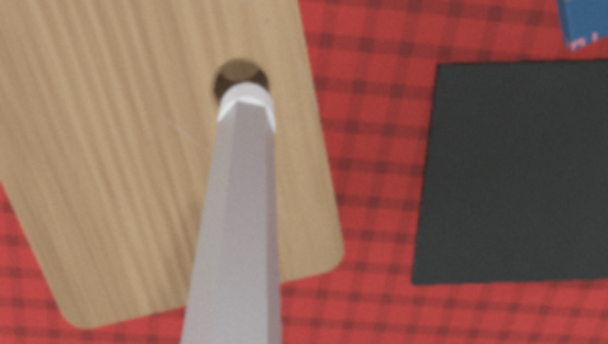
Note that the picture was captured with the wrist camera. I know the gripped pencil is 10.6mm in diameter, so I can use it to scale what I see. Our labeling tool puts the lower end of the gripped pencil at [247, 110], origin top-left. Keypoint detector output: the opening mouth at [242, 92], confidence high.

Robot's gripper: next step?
Swing the gripped pencil's tail end 3 deg to the right and 4 deg further from the camera, pivoting on its leading end. Shift the gripped pencil 0.6 mm to the left and 1.6 mm further from the camera. Then slide it straight in.

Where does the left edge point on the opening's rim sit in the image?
[213, 95]

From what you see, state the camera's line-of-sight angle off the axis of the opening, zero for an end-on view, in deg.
17 deg

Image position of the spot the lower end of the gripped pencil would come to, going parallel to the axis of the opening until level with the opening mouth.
[244, 84]

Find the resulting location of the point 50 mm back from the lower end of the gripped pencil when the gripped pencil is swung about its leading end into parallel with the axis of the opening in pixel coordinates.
[260, 221]
